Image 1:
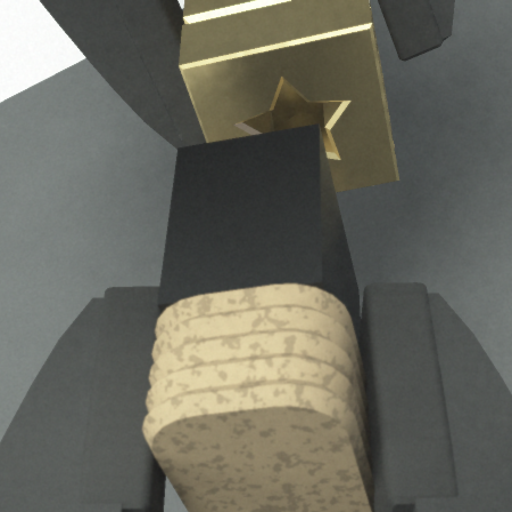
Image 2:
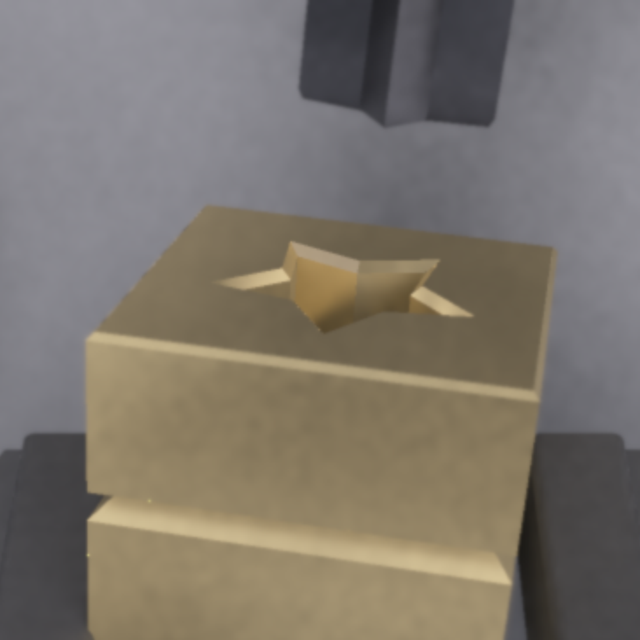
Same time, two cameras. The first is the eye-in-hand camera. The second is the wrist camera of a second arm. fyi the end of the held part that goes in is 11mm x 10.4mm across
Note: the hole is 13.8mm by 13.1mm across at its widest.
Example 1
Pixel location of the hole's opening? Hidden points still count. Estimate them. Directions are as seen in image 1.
[295, 128]
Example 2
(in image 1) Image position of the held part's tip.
[276, 175]
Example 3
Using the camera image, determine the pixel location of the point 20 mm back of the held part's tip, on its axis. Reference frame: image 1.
[273, 295]
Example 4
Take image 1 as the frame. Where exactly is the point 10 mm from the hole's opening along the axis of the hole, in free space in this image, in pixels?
[298, 176]
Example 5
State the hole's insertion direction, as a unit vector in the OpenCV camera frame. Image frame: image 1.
[-0.02, -0.76, 0.65]
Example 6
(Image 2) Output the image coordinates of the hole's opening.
[347, 284]
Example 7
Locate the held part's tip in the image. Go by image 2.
[399, 106]
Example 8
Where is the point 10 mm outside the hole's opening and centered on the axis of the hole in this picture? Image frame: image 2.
[360, 121]
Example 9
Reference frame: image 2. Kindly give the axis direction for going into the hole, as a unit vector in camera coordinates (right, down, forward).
[-0.07, 0.88, 0.48]
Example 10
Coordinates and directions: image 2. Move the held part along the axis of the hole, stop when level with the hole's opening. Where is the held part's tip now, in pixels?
[381, 301]
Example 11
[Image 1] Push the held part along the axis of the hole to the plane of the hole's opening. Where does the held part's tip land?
[275, 119]
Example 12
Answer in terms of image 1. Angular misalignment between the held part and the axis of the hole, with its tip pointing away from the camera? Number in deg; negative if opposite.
-1.1
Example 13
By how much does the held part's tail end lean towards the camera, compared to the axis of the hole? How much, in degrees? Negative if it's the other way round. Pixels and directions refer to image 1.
-1.1
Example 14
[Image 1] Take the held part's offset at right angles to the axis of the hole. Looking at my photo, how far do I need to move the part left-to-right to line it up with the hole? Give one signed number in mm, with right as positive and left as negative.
+2.7 mm
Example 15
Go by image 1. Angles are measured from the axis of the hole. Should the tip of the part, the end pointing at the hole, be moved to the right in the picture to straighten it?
No
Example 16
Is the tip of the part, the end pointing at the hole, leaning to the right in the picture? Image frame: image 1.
Yes
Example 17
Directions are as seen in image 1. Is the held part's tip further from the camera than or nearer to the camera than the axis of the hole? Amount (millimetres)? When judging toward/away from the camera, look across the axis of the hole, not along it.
1.6 mm nearer
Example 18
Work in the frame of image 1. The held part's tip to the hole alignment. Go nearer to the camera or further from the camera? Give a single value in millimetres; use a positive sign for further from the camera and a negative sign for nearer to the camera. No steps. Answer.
1.6
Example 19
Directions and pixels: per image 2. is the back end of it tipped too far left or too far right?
right
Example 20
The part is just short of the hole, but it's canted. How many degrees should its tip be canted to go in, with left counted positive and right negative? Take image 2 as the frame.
-2.3°
